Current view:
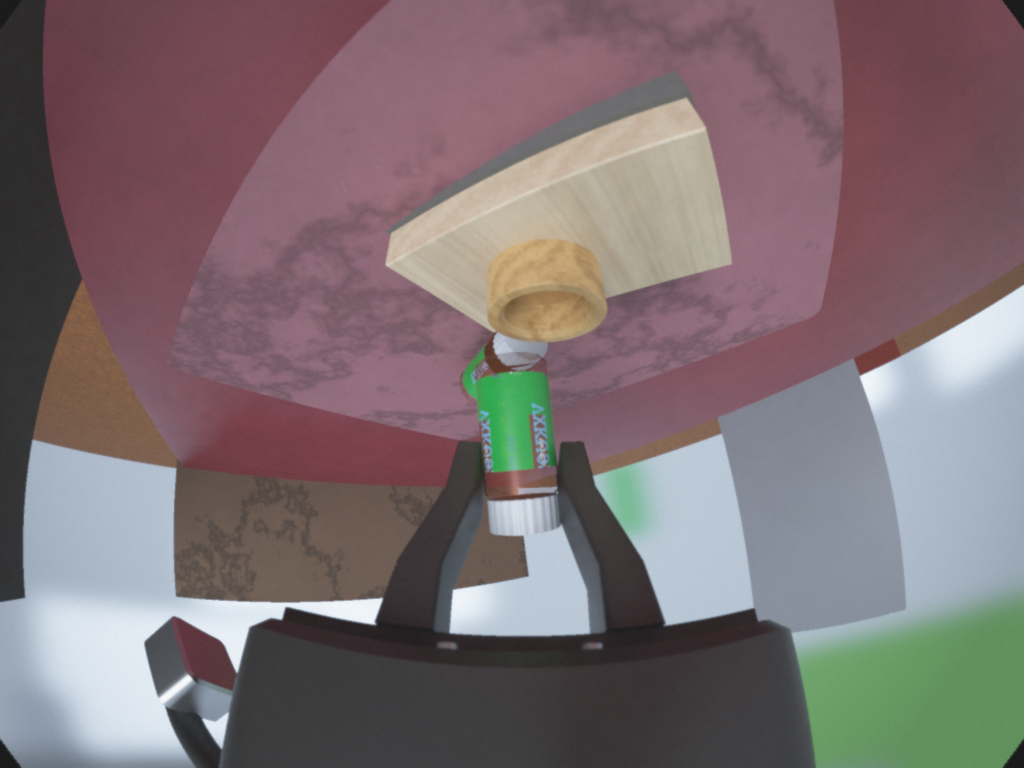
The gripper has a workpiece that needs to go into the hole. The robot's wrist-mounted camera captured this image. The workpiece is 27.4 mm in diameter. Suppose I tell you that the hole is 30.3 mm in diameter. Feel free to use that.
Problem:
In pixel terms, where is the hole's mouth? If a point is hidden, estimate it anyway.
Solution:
(547, 317)
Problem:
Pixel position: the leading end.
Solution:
(510, 360)
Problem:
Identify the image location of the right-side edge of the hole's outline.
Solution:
(590, 315)
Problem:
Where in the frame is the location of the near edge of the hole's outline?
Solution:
(548, 293)
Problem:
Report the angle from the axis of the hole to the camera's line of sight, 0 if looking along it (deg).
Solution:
61°
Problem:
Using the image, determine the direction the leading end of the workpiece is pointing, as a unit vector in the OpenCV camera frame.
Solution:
[-0.09, -0.98, 0.20]
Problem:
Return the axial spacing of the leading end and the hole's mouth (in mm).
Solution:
8.2 mm
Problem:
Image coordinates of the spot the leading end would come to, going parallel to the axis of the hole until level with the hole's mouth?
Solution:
(509, 341)
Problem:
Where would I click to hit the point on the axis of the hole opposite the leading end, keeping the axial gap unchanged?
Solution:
(548, 338)
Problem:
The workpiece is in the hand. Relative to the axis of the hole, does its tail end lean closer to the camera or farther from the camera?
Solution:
farther
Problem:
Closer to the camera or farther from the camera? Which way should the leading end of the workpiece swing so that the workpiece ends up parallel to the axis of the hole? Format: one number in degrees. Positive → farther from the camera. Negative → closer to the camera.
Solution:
8
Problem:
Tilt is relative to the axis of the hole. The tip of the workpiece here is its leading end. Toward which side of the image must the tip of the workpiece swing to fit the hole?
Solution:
Right
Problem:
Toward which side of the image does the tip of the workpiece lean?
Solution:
Left
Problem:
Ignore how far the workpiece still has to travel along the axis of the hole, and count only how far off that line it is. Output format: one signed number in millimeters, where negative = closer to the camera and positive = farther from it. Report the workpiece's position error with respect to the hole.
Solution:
18.5
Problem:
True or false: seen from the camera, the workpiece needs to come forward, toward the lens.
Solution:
True
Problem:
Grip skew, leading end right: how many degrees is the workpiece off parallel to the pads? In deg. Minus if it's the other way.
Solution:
-5
